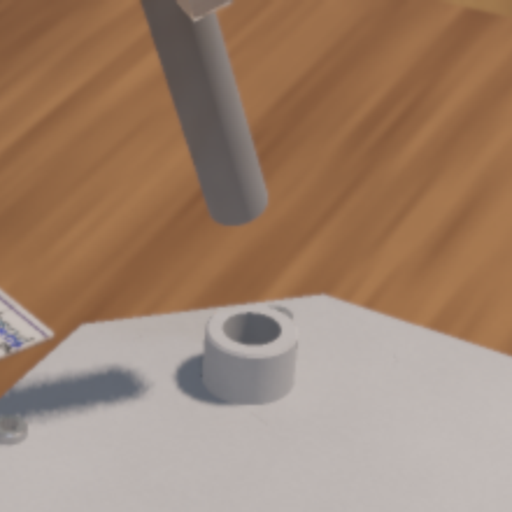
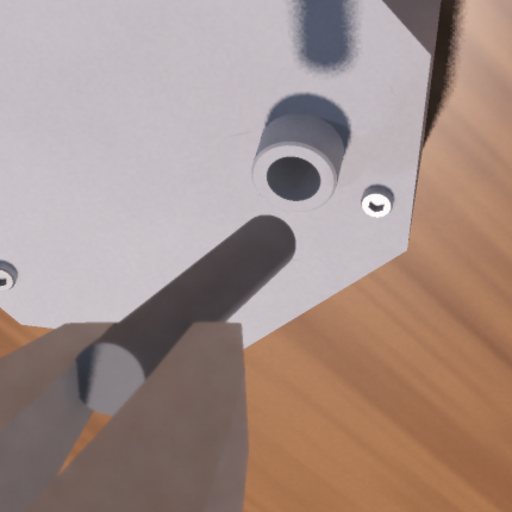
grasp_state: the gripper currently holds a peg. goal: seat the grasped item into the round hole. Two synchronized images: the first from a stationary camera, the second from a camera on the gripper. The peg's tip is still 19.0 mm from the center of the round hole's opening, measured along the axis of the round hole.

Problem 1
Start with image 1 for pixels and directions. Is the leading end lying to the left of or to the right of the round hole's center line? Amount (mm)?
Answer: Left, 2.8 mm

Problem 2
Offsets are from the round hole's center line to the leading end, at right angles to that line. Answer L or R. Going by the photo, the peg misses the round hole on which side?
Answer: L

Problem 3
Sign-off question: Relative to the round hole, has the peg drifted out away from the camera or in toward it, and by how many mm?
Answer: In toward the camera, 1.4 mm

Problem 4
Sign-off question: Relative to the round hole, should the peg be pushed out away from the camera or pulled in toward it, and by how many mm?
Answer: Out away from the camera, 1.4 mm

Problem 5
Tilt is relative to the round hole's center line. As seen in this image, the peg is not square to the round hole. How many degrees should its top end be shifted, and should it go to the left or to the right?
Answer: 15 degrees, to the right

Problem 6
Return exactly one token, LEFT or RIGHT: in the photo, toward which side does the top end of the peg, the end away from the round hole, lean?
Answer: LEFT

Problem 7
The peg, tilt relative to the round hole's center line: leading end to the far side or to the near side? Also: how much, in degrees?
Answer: Far side, 16°

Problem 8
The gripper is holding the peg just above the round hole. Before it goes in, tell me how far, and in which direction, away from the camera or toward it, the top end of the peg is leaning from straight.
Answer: 16 degrees, toward the camera
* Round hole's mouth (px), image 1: (251, 328)
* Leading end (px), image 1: (238, 203)
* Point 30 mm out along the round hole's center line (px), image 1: (268, 117)
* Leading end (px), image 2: (268, 242)
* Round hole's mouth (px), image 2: (293, 179)
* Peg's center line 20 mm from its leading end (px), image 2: (211, 290)
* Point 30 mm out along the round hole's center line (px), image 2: (254, 316)
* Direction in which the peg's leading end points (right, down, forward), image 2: [0.12, -0.23, 0.97]
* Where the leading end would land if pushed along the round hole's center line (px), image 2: (291, 160)
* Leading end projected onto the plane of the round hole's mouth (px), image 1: (229, 333)

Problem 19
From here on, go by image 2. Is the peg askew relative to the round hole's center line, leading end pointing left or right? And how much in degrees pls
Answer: Right, 13°

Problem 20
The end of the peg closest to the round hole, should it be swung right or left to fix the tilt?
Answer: It should be swung left.
